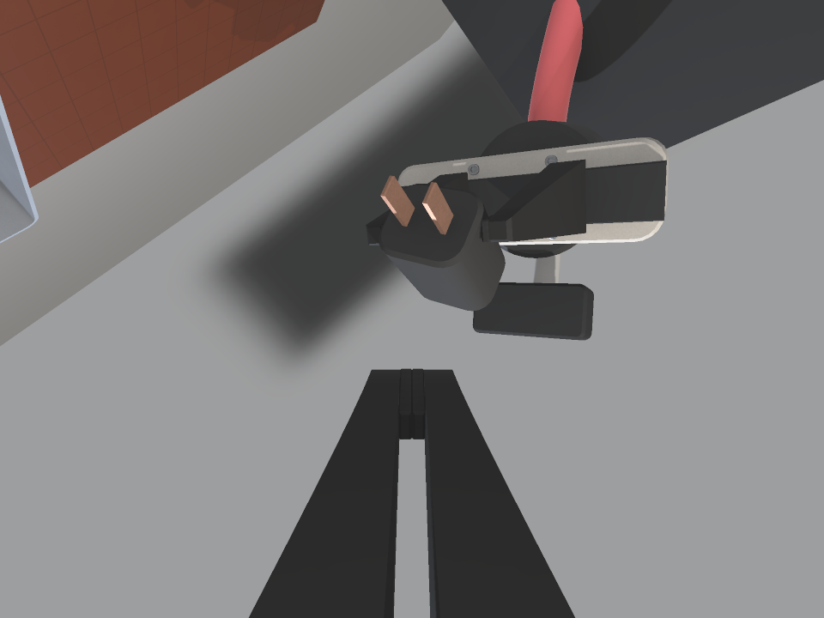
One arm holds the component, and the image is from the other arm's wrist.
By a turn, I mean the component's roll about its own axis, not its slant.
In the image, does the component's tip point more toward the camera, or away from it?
toward

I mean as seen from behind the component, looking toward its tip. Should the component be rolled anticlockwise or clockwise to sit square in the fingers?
clockwise

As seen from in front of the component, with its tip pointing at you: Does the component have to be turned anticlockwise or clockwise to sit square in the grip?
anticlockwise
